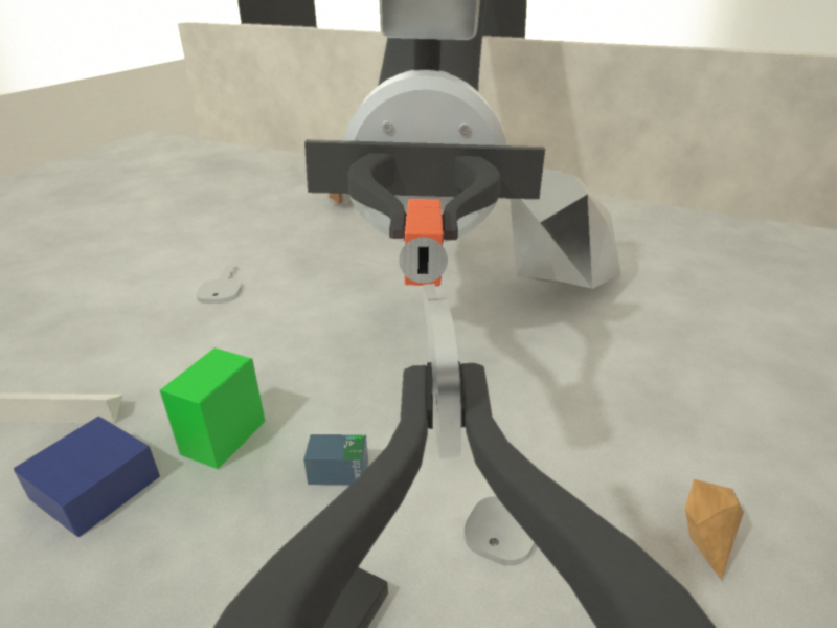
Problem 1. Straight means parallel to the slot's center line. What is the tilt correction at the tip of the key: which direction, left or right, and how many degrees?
Right, 4.0°
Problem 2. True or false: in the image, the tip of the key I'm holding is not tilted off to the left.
False
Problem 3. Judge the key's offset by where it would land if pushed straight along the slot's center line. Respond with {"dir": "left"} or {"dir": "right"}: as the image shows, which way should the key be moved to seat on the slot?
{"dir": "left"}
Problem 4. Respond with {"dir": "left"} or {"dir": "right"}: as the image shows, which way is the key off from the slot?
{"dir": "right"}
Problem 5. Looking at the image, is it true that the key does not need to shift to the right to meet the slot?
Yes
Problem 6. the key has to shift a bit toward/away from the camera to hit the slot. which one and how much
away, 1.2 mm
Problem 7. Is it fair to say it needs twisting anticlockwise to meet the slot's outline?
No
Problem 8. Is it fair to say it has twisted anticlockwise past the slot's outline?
Yes
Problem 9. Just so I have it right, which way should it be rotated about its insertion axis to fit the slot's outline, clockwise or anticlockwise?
Clockwise
